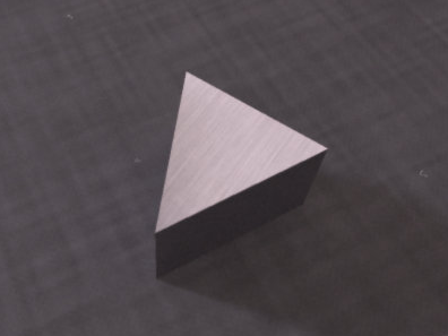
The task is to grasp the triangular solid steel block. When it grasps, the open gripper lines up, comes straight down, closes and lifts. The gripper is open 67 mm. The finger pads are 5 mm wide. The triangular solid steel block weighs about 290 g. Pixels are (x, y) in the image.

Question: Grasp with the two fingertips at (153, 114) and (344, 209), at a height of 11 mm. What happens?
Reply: It's held firmly, and lifts cleanly.
